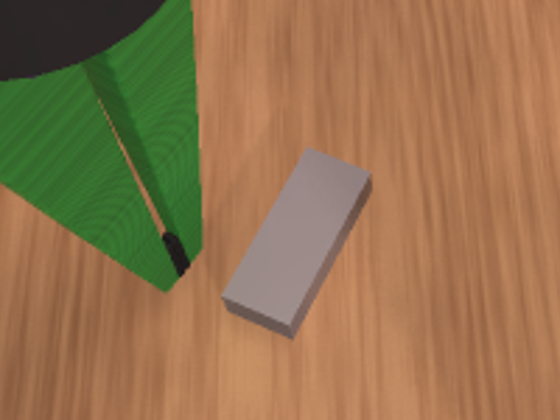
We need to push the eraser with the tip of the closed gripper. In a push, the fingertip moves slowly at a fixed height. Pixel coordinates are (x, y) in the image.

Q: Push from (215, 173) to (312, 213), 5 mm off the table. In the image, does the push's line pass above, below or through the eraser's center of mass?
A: Above it

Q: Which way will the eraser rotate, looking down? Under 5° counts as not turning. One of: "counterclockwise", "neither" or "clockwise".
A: clockwise
